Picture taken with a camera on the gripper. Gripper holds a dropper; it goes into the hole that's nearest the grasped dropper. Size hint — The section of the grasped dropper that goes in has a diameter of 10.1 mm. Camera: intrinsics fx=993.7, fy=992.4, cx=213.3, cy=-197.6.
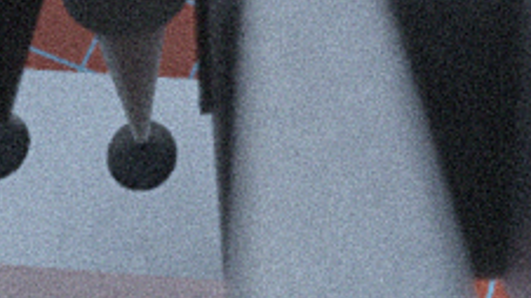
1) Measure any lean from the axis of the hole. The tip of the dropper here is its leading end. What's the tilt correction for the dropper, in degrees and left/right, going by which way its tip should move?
5° right
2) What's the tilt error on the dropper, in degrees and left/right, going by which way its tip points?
5° left
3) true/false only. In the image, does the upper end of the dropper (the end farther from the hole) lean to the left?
false
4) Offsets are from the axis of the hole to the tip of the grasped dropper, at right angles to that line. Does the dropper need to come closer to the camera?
No.
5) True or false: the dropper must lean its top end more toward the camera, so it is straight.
True
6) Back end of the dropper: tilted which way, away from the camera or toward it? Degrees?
Away from the camera, 7°
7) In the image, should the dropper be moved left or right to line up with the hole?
Left
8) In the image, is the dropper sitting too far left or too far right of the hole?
Right
